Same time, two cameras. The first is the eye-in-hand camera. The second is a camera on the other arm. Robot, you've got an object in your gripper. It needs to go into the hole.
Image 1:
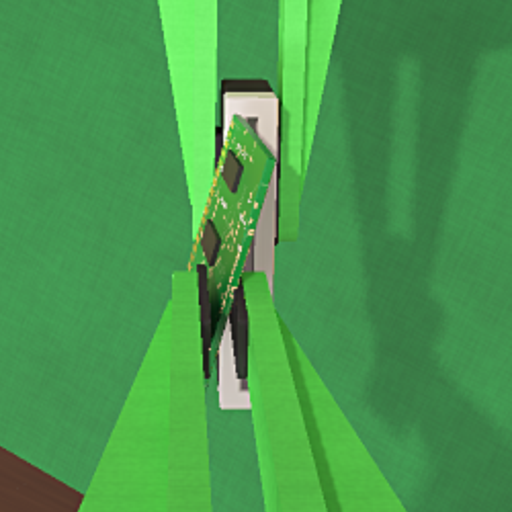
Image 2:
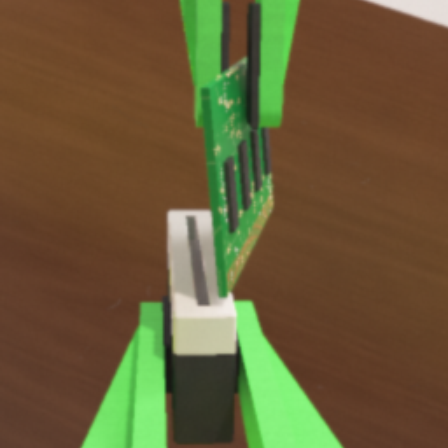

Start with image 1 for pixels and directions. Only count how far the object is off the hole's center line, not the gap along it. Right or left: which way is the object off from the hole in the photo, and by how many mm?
Left, 10.2 mm

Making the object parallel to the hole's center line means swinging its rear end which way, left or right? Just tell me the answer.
Left

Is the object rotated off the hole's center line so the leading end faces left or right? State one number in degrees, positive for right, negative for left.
-5.5

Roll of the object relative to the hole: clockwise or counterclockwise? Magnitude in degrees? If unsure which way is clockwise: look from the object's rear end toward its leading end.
Clockwise, 15.5°

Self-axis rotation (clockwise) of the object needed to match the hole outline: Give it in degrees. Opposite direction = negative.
-15.5

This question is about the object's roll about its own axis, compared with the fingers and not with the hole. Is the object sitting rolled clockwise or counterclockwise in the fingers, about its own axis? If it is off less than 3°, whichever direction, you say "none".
Clockwise

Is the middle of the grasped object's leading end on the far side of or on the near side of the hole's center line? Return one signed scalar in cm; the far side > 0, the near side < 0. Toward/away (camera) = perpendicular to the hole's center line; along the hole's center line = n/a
-0.43

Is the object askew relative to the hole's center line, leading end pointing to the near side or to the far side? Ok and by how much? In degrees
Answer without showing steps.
Near side, 1.2°
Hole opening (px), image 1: [248, 257]
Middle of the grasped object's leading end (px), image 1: [196, 248]
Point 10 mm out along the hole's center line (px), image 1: [252, 274]
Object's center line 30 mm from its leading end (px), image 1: [217, 304]
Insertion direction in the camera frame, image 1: [-0.04, -0.14, 0.99]
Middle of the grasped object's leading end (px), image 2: [250, 246]
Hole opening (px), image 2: [196, 253]
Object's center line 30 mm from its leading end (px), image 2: [238, 100]
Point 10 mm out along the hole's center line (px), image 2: [196, 206]
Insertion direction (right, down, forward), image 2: [-0.01, 0.98, 0.18]
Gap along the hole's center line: 0.24 cm
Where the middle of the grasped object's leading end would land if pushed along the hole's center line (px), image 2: [249, 257]
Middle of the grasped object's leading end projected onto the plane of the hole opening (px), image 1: [196, 244]

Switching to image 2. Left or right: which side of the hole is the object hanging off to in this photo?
right

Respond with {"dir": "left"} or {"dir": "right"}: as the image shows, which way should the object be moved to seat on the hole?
{"dir": "left"}
